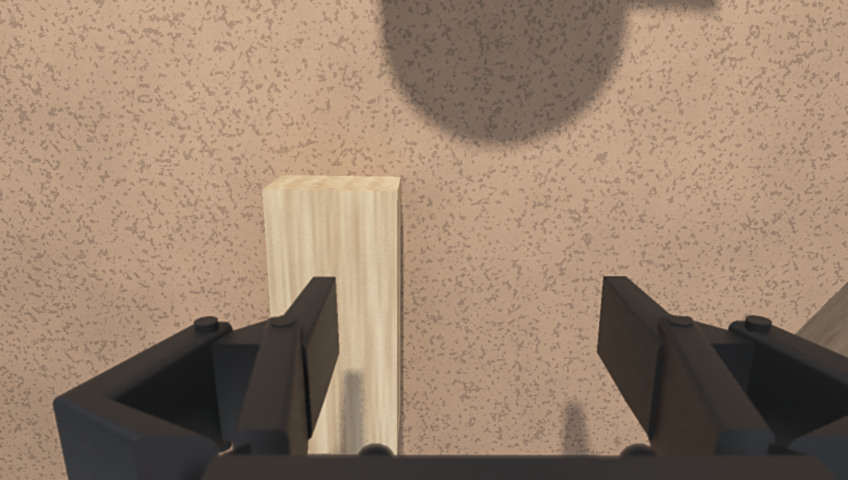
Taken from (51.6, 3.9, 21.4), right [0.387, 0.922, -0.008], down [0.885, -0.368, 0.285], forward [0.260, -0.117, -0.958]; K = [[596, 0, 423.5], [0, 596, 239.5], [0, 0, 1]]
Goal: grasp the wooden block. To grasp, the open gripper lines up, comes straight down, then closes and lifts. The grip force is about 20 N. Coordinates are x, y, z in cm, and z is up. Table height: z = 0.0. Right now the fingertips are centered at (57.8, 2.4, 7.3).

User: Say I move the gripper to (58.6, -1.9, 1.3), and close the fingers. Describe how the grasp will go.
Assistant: It's held firmly, and lifts cleanly.

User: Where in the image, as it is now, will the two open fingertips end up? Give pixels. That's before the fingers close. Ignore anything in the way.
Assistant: (263, 310) and (447, 310)

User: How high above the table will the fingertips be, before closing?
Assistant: 1.3 cm
